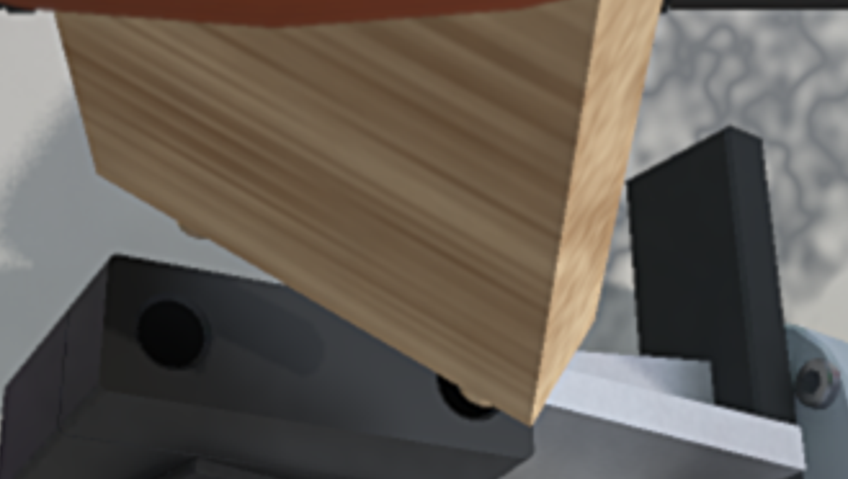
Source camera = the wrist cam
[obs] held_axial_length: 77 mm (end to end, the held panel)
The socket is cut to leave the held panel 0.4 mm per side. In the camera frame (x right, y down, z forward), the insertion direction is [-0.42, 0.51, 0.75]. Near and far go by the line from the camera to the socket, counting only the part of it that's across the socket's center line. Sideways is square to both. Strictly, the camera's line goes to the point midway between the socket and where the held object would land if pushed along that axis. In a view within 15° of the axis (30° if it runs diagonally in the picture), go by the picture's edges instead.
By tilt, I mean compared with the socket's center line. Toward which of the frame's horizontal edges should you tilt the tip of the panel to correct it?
Toward the top edge
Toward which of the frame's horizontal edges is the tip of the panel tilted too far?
Toward the bottom edge
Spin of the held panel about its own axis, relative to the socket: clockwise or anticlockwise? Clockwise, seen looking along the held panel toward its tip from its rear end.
Clockwise
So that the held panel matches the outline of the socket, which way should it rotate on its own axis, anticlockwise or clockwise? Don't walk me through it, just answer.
Anticlockwise
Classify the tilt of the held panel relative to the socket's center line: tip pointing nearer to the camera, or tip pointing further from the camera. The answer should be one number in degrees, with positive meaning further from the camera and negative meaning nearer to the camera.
18
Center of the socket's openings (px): (326, 358)
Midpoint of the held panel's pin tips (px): (342, 295)
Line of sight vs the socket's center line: 32°
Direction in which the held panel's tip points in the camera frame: [0.00, 0.55, 0.84]
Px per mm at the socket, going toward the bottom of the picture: 13.3
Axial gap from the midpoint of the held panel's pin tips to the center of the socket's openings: 7 mm
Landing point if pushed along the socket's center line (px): (307, 328)
